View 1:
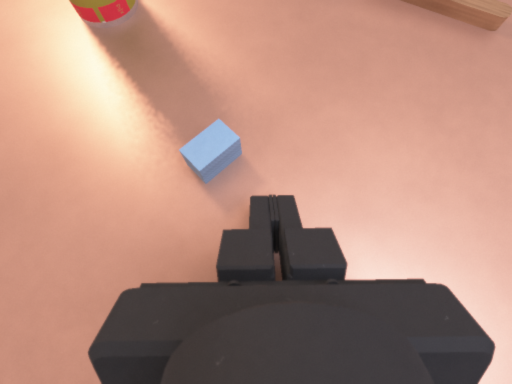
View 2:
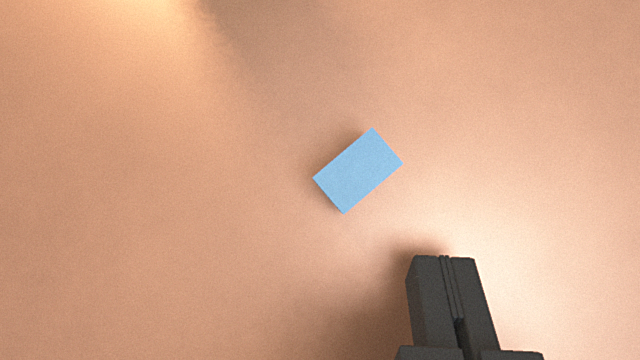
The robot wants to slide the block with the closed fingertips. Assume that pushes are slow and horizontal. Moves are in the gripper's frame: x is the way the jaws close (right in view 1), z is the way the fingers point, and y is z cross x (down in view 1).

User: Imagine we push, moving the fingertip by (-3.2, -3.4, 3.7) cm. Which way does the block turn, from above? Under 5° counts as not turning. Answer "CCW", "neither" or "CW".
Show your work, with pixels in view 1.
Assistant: The push goes from (272, 210) to (221, 138).
In view 1, it goes mostly up.
The center of mass is at (212, 151).
The push's line passes right of the center of mass.
Pushing up, right of the center of mass, turns it counterclockwise.
Answer: CCW

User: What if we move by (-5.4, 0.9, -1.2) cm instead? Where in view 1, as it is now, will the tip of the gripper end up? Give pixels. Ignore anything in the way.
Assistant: (180, 235)

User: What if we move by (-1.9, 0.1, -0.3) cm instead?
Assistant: (240, 215)
